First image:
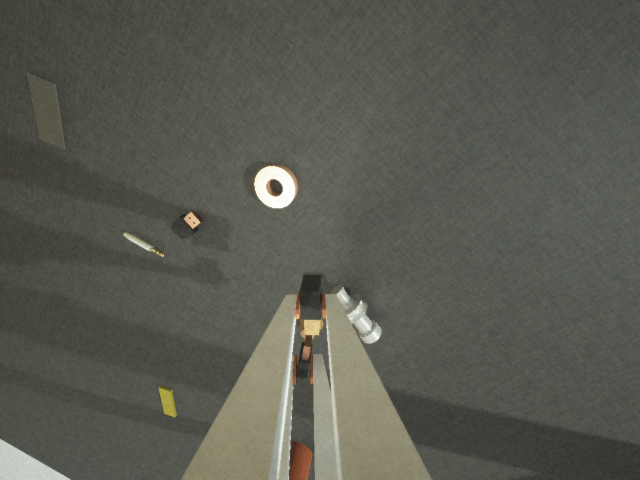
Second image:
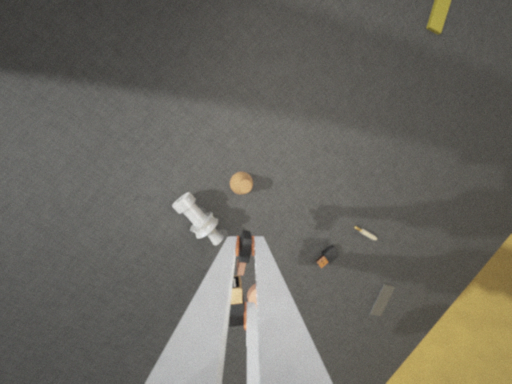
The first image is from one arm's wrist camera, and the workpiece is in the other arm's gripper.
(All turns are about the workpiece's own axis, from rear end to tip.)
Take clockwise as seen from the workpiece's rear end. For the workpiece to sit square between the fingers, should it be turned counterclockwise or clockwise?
Clockwise
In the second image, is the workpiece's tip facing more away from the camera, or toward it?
Away
